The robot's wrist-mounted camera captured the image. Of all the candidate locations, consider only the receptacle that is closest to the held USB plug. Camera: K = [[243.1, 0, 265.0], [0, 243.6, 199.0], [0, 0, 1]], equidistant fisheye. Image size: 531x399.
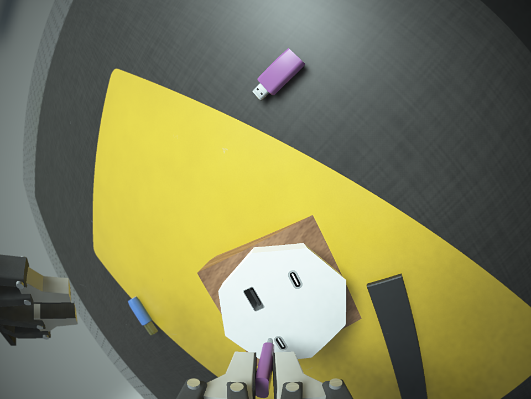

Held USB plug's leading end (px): (270, 344)
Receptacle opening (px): (280, 343)
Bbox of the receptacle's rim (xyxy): [275, 337, 285, 349]
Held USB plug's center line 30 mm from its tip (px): (262, 386)
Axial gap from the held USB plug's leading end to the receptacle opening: 10 mm
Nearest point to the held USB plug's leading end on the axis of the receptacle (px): (281, 353)
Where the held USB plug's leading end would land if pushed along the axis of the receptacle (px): (270, 334)
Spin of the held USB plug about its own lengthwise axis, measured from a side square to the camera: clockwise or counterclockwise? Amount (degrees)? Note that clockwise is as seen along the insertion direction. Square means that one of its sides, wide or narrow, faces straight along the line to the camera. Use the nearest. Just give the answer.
Counterclockwise, 7°
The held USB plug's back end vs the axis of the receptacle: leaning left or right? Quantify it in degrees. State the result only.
Left, 6°
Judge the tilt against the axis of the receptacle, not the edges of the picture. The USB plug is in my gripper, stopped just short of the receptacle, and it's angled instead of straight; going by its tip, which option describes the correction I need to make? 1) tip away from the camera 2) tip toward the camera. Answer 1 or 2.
1
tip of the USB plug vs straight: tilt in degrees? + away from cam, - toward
-3°
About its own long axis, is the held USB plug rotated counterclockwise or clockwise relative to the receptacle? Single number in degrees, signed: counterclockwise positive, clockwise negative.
-27
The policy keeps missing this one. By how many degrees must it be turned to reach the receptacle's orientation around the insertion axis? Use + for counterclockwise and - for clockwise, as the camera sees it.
27°
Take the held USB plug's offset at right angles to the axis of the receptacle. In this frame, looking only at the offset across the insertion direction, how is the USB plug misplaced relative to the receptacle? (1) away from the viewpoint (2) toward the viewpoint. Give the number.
2
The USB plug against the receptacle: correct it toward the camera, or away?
away
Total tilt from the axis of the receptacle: 7°
